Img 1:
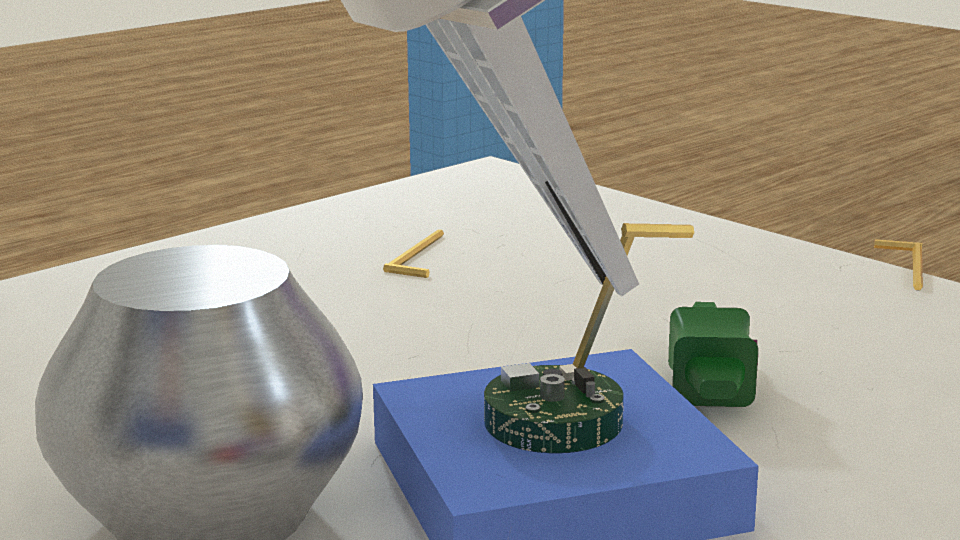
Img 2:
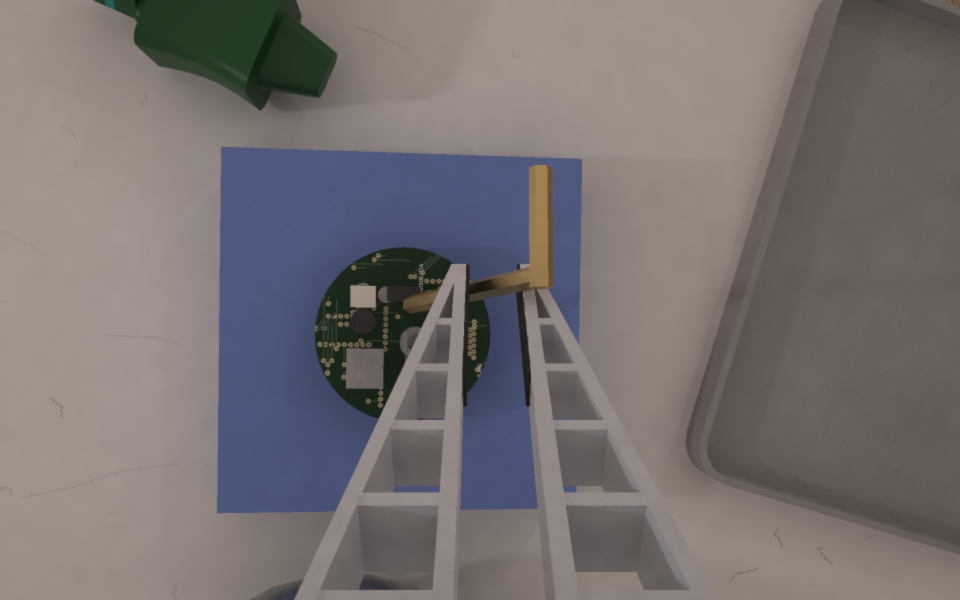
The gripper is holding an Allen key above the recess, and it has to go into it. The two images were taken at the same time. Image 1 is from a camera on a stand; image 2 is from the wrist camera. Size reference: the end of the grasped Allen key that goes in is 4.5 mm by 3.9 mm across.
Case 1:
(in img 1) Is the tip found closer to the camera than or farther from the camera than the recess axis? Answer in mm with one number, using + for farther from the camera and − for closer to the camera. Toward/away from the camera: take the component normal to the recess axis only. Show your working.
Tip at [578, 364], recess at [552, 379]
Gap along the axis ≈ 3.1 mm
Pushed straight in, it lands at [578, 373]
Its miss has a component of 6.1 px farther from the camera
Scale that way ≈ 1.2 px/mm
Offset = 6.1 / 1.2 = 5.1 mm
Answer: 5.1
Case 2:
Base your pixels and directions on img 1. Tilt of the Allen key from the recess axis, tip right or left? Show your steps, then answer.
Tip at [578, 364]
50 mm back along its center line: [621, 254]
If it were straight, that would be at [580, 223]
The difference has a component of 39.8 px right
At about 3.12 px/mm, that's 39.8 / 3.12 = 12.8 mm
Its rear end leans asin(12.8 / 50) = 15° that way, so its tip points left
Answer: left
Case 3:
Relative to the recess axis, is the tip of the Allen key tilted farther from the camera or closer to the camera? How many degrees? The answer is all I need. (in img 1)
20 degrees farther
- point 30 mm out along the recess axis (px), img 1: [553, 295]
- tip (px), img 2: [409, 304]
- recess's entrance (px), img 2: [415, 342]
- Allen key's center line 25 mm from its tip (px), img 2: [455, 294]
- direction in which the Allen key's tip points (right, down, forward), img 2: [-0.49, 0.10, 0.86]
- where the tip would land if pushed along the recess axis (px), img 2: [409, 304]
